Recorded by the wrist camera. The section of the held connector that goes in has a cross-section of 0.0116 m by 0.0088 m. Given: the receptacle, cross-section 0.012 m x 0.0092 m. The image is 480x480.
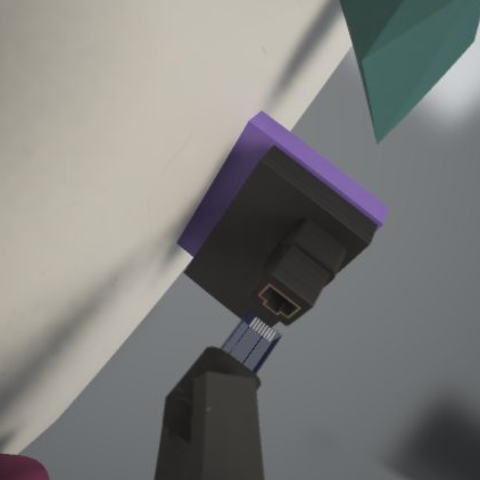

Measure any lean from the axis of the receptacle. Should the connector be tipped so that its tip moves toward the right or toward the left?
Its tip should move toward the left.
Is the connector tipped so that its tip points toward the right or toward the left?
Its tip points toward the right.
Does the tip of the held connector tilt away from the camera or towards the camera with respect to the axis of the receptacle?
towards
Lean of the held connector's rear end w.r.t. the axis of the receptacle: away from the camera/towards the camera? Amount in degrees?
away, 12°
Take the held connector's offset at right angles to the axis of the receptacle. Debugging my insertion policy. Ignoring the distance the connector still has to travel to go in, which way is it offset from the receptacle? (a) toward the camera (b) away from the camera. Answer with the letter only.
a
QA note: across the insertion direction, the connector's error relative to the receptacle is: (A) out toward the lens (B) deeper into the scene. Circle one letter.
A
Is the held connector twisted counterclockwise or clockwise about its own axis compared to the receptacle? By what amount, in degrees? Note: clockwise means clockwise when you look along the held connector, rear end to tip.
0°
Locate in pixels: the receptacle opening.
(279, 301)
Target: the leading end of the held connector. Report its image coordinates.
(262, 325)
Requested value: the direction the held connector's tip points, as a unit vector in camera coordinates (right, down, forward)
[0.58, -0.53, 0.61]
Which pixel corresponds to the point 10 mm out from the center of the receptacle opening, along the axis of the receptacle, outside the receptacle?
(265, 322)
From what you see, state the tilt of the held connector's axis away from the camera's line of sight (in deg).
67°
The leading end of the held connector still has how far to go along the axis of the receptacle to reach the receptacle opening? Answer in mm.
16.2 mm
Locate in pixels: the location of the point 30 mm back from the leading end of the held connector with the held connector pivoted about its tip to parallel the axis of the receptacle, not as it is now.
(208, 404)
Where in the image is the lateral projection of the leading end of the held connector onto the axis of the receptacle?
(256, 336)
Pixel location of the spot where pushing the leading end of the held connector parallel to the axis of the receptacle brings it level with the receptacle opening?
(285, 290)
